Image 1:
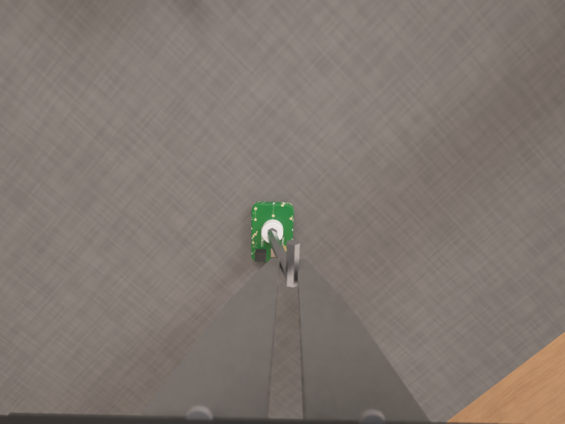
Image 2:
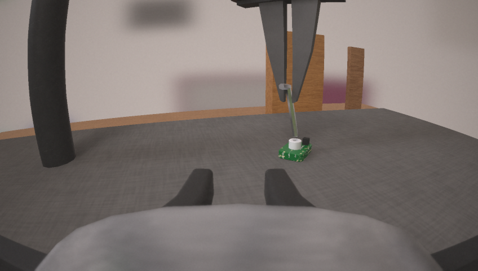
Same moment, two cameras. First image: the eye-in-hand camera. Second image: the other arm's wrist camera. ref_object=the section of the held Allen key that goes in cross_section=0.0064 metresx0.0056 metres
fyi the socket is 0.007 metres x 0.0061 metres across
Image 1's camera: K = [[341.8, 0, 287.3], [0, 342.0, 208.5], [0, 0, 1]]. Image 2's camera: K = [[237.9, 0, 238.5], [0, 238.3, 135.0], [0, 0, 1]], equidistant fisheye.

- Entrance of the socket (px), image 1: (272, 233)
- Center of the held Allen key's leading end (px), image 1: (271, 234)
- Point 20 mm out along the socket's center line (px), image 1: (270, 243)
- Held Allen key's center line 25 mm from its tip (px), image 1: (279, 251)
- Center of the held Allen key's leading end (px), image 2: (295, 136)
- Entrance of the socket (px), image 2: (295, 140)
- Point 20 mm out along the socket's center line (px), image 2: (296, 122)
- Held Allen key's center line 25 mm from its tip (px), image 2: (292, 113)
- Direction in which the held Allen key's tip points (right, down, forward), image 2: [0.16, 0.98, 0.09]
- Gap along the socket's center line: 4.4 mm
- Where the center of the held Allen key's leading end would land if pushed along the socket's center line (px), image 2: (295, 140)
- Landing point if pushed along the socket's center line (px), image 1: (271, 232)
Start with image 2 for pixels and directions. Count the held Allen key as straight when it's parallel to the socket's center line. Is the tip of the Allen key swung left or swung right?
It's swung right.
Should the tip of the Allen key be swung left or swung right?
It should be swung left.
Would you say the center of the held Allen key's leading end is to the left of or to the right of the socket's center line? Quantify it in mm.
0.1 mm right
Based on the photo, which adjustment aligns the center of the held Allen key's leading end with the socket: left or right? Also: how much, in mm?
0.1 mm left
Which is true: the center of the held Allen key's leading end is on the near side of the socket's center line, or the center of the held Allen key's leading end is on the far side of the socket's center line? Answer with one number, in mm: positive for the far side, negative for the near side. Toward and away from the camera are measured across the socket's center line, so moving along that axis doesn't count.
-0.6
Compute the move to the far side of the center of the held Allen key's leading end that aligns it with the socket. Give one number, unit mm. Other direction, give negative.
0.6
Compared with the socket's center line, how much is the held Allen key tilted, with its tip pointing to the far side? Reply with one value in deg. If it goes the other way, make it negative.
-9.6
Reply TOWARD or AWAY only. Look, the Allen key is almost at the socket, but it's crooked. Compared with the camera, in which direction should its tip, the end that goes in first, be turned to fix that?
AWAY
